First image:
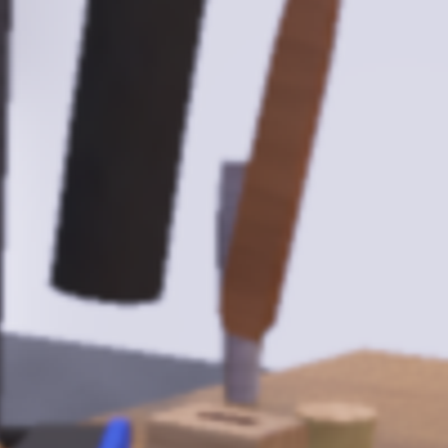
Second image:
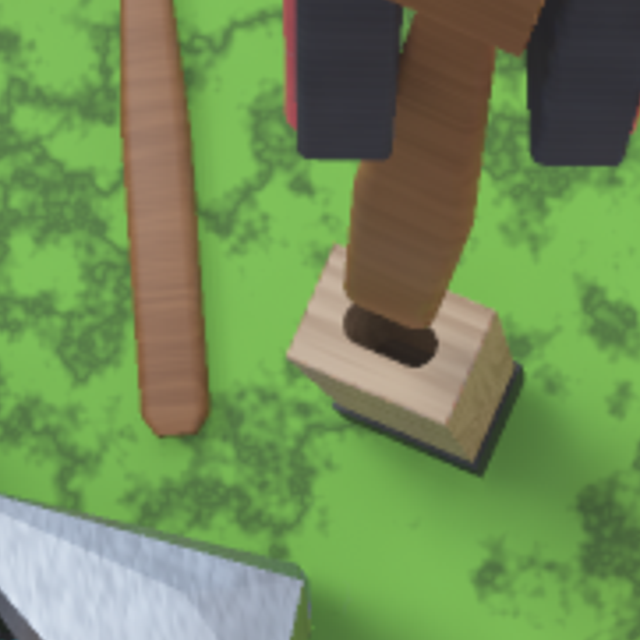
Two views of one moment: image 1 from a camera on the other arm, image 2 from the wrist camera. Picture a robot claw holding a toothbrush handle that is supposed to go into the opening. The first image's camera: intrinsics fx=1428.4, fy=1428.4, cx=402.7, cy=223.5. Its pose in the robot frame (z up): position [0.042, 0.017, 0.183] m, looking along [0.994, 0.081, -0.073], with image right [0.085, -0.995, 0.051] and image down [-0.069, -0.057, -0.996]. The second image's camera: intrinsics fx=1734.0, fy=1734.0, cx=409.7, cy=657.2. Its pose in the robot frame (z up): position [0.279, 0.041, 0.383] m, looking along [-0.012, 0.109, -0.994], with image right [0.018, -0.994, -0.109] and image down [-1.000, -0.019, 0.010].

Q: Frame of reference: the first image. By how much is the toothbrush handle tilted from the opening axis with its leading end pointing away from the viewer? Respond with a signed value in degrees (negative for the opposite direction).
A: 2.1

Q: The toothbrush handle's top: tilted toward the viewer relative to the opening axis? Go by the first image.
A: yes

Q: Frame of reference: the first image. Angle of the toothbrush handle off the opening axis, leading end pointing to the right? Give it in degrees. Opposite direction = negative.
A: -9.4

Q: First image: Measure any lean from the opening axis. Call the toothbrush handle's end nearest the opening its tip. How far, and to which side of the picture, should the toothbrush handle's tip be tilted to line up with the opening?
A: 9.4° to the right
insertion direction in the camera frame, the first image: [-0.05, 1.00, 0.07]
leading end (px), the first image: [242, 336]

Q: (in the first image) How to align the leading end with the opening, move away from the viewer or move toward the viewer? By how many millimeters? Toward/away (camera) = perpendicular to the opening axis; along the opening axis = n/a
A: 1.0 mm toward

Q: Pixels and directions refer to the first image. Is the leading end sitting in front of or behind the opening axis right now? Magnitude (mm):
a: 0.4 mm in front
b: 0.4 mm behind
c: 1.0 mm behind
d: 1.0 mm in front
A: c

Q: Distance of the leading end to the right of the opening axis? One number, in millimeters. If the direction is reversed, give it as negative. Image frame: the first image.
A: 2.1

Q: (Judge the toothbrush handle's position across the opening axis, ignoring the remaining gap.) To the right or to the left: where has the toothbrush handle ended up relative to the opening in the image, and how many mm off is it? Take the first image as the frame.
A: To the right, 2.1 mm
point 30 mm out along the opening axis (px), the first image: [234, 271]
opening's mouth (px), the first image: [228, 418]
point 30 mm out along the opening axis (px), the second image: [363, 294]
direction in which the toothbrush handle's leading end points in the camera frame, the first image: [-0.22, 0.97, 0.09]
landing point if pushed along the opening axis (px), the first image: [238, 417]

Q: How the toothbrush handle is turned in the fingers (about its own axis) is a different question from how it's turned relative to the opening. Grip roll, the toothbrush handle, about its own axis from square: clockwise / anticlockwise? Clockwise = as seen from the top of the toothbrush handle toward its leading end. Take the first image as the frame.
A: clockwise
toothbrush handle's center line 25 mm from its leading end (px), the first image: [267, 216]
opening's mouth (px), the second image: [390, 333]
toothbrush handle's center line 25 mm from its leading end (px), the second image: [398, 266]
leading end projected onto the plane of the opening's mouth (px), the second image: [402, 324]
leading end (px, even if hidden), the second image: [389, 303]

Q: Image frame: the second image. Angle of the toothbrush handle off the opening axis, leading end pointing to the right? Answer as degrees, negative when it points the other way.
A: -9.6
